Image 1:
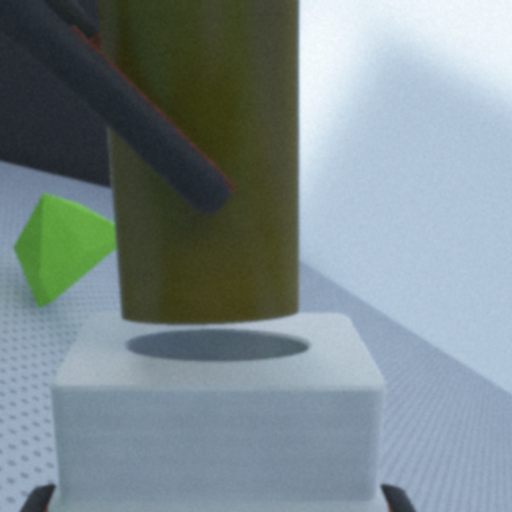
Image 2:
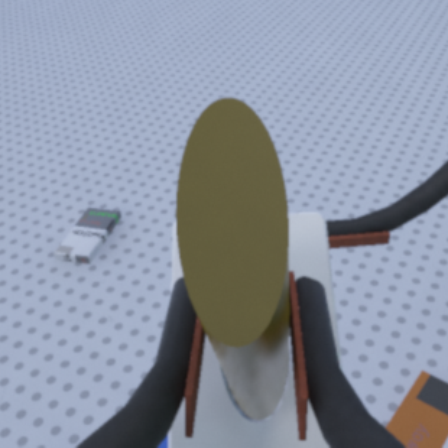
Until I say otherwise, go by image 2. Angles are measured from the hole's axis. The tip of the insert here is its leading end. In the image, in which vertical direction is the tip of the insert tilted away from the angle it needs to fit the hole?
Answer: Up
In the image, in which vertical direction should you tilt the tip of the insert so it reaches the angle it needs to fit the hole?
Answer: Down
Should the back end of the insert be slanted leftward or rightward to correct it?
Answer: It should be slanted rightward.
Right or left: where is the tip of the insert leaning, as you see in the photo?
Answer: right
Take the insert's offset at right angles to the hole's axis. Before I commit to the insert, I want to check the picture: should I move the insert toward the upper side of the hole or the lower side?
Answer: Move it toward the upper side in the picture.
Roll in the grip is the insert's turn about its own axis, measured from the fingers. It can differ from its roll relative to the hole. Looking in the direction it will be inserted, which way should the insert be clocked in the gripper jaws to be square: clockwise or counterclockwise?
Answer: Clockwise
